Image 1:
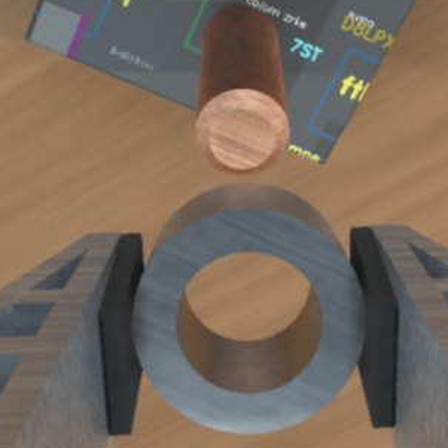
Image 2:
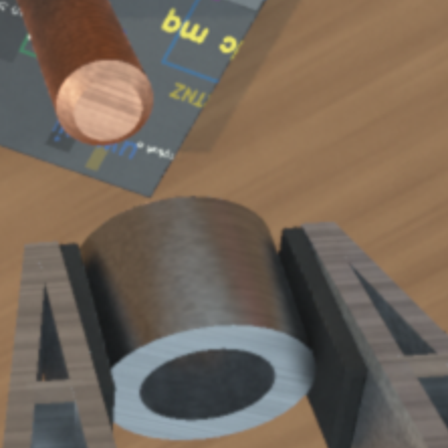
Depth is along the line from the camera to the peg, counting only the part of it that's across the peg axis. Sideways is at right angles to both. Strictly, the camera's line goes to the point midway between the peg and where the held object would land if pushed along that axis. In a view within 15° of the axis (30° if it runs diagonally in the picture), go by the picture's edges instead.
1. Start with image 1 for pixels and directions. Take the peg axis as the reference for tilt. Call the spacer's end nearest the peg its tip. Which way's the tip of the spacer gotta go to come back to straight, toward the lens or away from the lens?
Toward
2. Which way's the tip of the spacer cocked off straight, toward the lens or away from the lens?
Away
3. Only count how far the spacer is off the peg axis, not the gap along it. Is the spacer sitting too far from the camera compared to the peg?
Yes
